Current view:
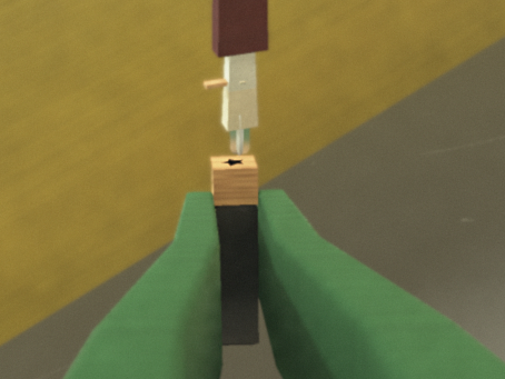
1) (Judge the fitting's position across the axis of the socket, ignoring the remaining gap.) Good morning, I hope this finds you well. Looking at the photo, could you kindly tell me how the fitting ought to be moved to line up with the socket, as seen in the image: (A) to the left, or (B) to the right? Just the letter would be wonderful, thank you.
A

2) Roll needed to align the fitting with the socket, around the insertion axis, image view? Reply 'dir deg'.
cw 13.2

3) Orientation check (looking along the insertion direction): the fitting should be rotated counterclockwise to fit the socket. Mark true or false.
False

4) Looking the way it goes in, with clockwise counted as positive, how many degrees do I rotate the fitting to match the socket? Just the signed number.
+13.2

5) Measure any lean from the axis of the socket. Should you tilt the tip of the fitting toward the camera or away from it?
toward

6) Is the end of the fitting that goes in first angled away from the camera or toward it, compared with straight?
away

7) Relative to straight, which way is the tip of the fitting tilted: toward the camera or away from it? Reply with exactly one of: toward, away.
away
